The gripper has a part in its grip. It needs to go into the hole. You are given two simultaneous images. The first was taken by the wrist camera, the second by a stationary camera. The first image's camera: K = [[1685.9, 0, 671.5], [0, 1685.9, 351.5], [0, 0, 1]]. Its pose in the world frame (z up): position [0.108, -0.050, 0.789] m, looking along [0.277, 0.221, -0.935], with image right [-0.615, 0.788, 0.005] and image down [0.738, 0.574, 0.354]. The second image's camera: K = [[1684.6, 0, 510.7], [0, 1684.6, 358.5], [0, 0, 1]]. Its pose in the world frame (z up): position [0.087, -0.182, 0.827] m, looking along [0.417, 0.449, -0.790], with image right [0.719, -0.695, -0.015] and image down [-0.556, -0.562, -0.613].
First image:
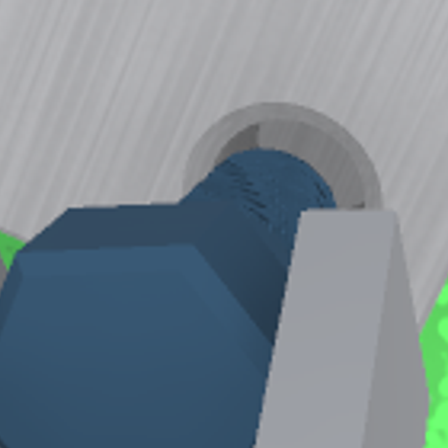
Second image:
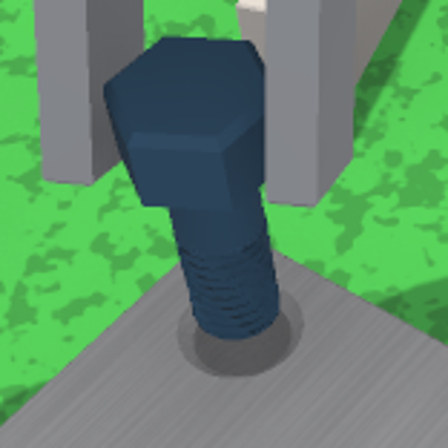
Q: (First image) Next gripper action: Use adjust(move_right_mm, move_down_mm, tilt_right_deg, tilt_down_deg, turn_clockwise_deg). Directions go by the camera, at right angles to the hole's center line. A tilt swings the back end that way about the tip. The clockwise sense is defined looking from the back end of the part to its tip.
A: adjust(0.2, 0.0, 0, 0, 0)
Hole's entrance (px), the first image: (282, 200)
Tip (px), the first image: (269, 214)
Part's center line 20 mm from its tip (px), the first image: (208, 291)
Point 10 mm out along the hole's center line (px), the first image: (256, 234)
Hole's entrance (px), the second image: (240, 327)
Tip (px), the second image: (237, 308)
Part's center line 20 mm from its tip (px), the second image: (215, 206)
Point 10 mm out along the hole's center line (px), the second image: (229, 280)
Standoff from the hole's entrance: 4.2 mm
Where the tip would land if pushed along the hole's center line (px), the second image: (242, 328)
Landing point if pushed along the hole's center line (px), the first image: (280, 200)
